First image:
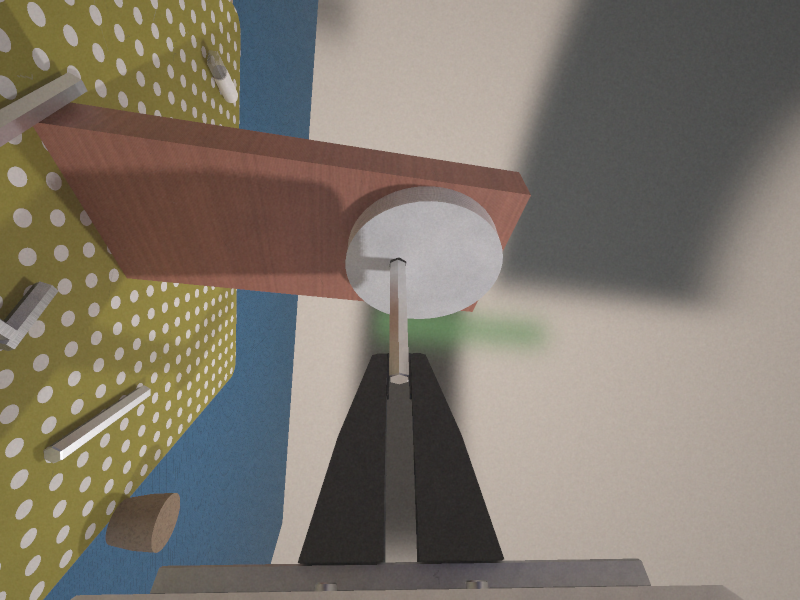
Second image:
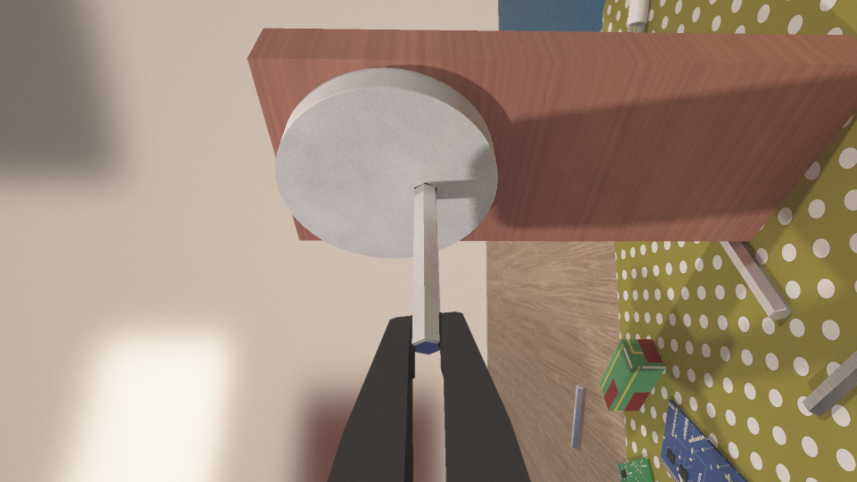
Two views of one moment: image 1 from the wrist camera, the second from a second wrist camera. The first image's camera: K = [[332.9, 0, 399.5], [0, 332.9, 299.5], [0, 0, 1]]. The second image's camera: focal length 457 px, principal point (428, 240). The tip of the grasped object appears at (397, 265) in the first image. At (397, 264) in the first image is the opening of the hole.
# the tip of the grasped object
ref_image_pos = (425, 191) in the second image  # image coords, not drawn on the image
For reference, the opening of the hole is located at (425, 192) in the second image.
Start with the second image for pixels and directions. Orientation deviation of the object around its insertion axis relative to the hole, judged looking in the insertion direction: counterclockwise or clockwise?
counterclockwise
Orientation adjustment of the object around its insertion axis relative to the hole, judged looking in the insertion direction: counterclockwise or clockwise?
clockwise
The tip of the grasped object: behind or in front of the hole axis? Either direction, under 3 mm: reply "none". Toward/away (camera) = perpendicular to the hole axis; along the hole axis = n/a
none
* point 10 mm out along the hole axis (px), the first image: (398, 277)
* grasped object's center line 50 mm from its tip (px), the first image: (398, 343)
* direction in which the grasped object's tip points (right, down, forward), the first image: [-0.01, -0.74, 0.67]
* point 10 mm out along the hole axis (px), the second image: (425, 210)
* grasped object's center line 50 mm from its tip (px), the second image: (426, 298)
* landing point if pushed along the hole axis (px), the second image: (425, 191)
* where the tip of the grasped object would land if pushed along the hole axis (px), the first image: (397, 265)
